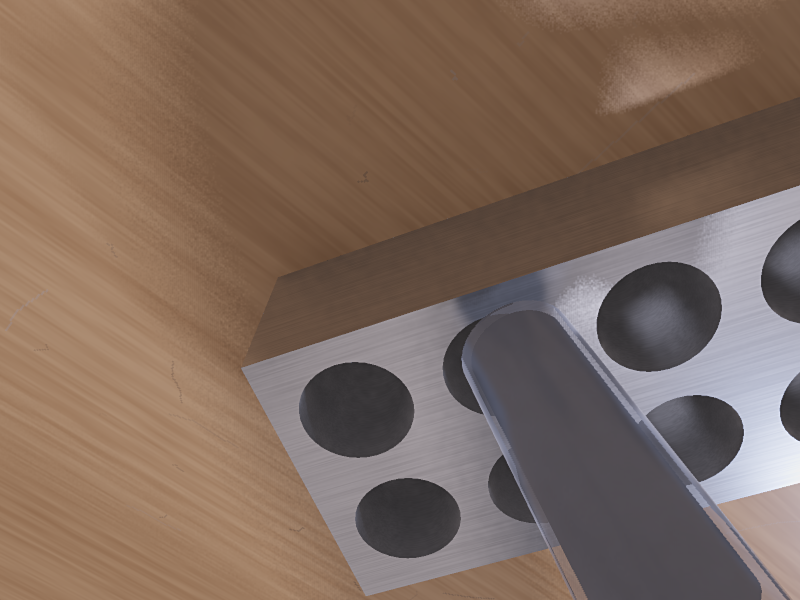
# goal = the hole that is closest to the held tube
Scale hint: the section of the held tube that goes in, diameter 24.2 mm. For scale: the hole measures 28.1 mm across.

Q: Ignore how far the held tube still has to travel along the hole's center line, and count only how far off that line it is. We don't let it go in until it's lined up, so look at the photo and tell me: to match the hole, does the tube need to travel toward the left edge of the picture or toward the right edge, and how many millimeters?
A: Toward the left edge, 4 mm
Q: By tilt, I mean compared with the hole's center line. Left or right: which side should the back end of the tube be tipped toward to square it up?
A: Left
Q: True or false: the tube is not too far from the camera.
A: True
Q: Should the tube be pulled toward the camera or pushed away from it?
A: pushed
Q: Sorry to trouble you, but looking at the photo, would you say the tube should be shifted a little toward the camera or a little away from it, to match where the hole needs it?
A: away
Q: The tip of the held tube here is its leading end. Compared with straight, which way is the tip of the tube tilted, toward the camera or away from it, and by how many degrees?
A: Toward the camera, 8°
